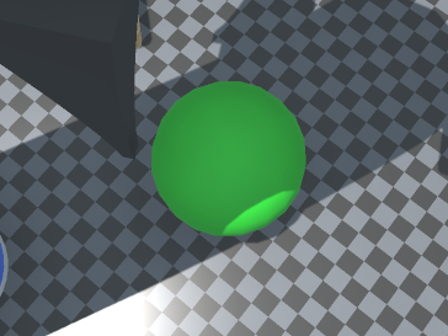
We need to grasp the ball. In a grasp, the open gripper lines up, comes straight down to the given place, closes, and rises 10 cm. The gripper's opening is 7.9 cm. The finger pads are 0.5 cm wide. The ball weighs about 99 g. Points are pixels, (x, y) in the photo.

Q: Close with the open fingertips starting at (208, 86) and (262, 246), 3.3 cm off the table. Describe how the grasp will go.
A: It's held firmly, and lifts cleanly.
